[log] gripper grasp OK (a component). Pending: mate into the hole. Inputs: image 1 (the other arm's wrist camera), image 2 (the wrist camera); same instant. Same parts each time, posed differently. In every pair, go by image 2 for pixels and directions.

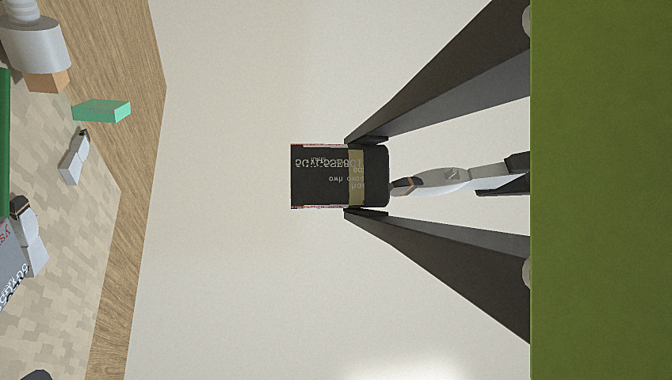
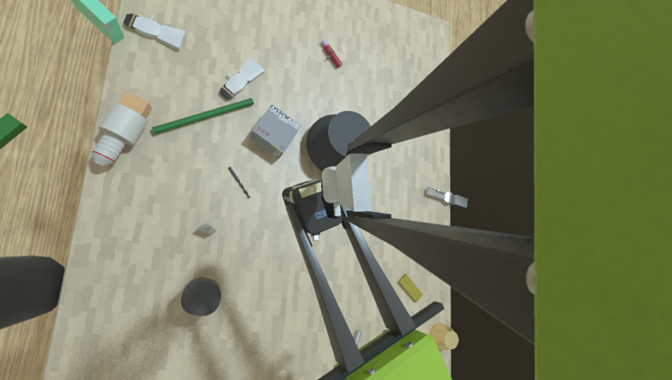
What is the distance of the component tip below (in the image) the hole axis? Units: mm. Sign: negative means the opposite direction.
-14.1
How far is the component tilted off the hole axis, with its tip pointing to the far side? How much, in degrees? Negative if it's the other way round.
6
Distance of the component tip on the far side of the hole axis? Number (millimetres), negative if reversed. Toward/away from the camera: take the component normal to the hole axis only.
-8.4
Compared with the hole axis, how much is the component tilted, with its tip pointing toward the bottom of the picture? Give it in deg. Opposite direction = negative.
0
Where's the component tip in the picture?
[323, 185]
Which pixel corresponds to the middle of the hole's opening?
[329, 205]
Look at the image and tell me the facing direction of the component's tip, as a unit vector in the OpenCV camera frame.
[-0.28, 0.01, 0.96]

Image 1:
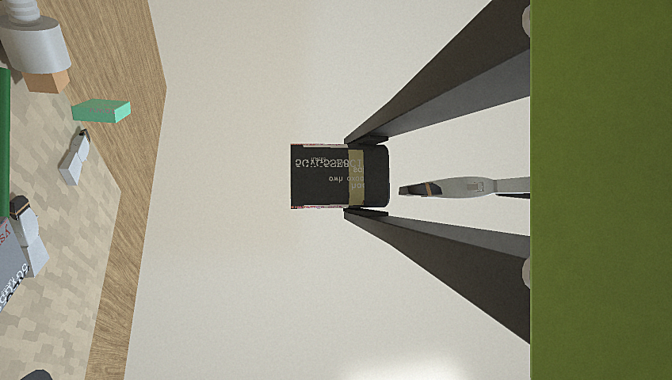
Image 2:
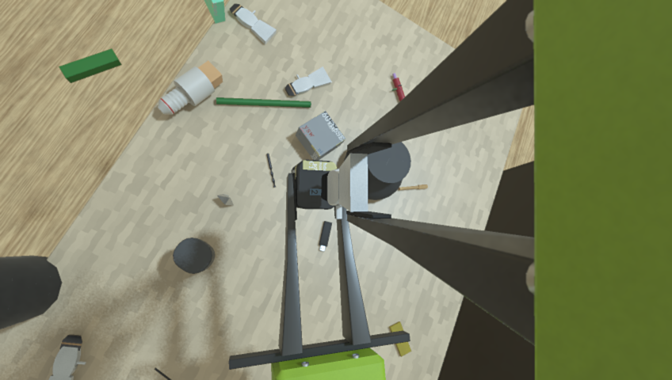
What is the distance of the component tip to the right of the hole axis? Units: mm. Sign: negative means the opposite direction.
-0.4
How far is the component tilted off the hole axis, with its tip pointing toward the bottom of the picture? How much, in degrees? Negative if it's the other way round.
1
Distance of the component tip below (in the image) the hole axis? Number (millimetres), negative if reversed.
2.6
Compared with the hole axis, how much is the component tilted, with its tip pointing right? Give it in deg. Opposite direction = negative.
2
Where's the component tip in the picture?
[329, 189]
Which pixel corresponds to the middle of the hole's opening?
[326, 186]
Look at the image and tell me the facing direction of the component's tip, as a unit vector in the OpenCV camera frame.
[-0.22, 0.05, 0.98]

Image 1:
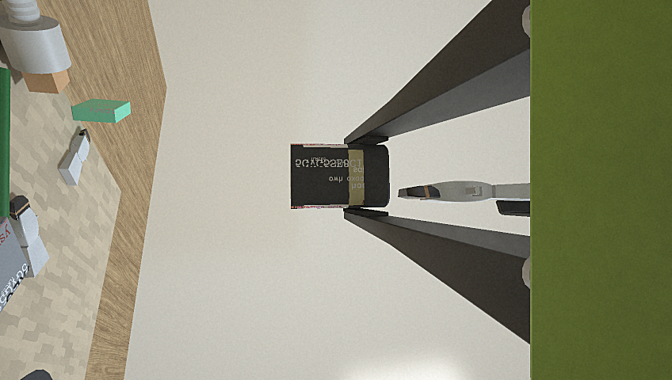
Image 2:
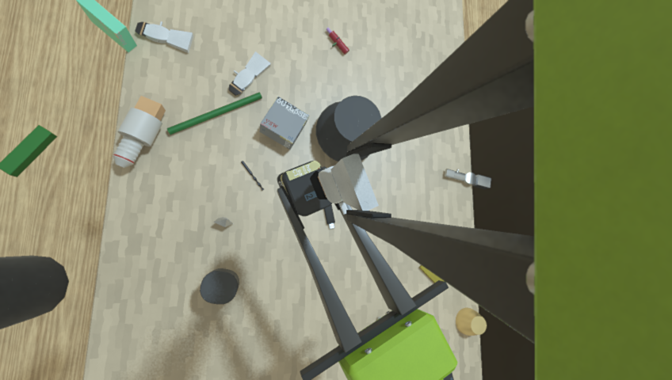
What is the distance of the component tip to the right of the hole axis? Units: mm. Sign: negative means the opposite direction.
0.4
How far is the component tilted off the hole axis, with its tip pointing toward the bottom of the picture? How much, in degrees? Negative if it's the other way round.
0
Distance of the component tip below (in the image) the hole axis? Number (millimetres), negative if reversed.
-0.4
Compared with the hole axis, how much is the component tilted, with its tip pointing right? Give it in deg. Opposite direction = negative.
0
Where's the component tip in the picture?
[322, 185]
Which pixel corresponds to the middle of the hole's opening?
[318, 186]
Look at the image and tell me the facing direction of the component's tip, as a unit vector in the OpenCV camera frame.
[-0.29, 0.01, 0.96]

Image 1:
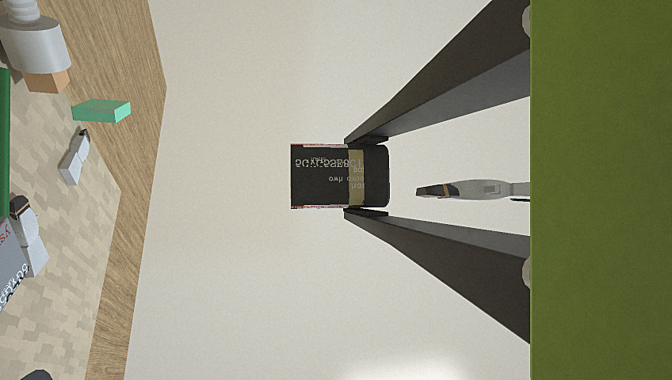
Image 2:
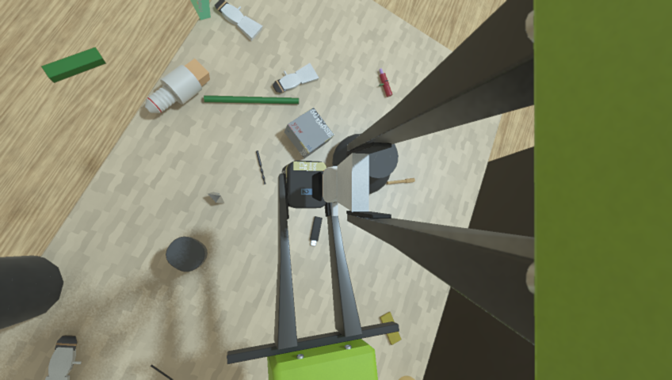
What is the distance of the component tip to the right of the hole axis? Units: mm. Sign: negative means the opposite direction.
0.0
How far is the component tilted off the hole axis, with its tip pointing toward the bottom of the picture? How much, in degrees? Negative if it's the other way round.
0
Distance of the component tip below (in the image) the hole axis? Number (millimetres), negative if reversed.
0.0
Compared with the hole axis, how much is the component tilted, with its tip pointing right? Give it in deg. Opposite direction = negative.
0
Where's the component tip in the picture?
[323, 185]
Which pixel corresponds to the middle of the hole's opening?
[316, 186]
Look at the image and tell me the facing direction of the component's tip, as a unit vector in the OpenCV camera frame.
[-0.28, 0.01, 0.96]

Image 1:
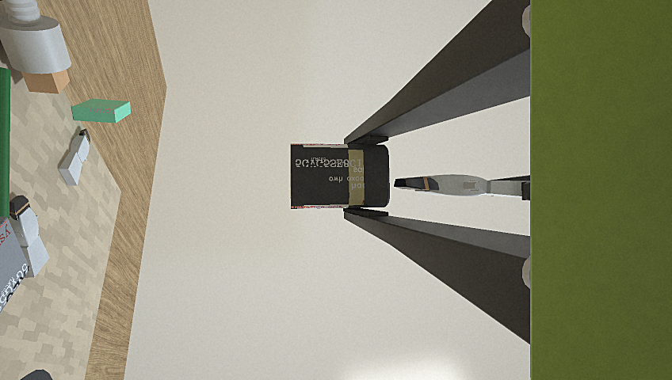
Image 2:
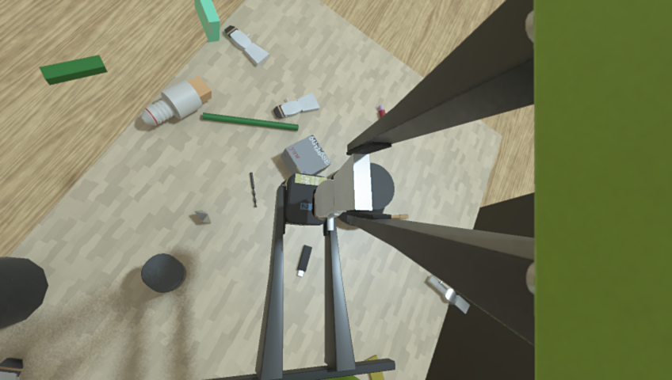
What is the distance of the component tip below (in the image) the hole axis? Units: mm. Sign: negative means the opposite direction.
2.9
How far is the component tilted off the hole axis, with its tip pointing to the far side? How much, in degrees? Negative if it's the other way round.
-5
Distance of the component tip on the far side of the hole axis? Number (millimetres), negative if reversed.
-5.4
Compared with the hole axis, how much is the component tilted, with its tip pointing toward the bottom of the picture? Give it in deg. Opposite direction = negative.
6
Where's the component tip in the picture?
[314, 206]
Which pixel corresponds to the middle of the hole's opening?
[317, 202]
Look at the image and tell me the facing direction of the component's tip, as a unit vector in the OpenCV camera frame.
[-0.38, 0.22, 0.90]
